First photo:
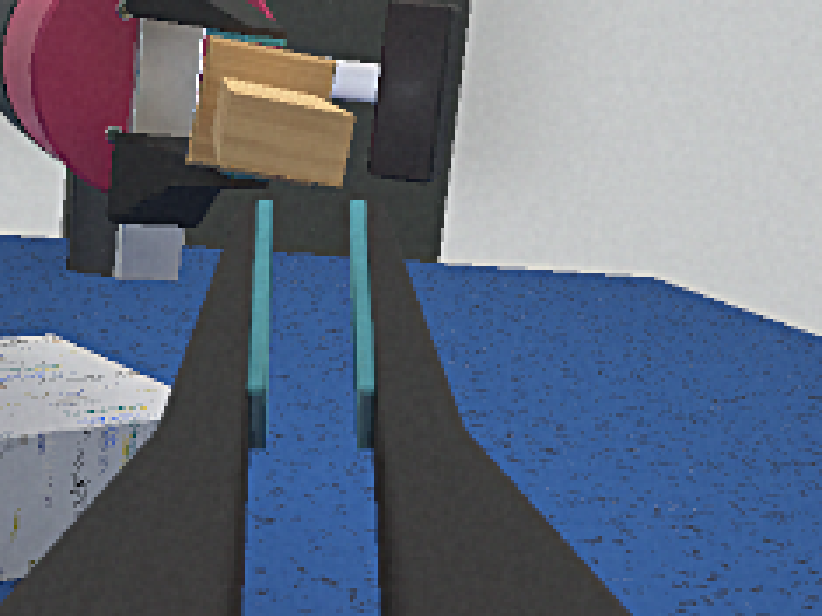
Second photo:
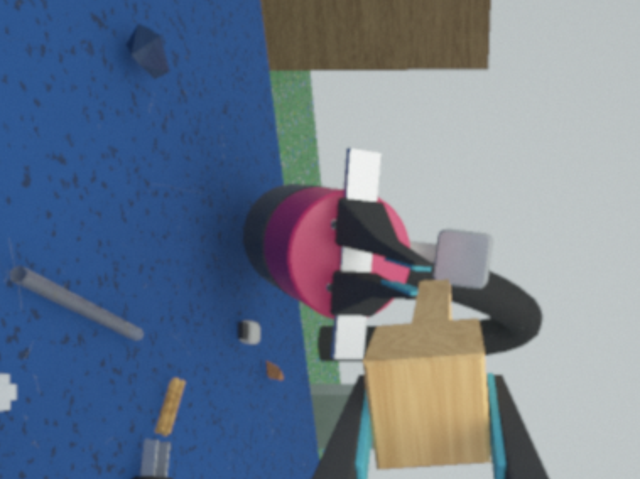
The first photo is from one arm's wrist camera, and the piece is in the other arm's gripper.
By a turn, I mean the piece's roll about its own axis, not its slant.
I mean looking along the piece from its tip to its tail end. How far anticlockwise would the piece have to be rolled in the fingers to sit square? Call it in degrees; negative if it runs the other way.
5
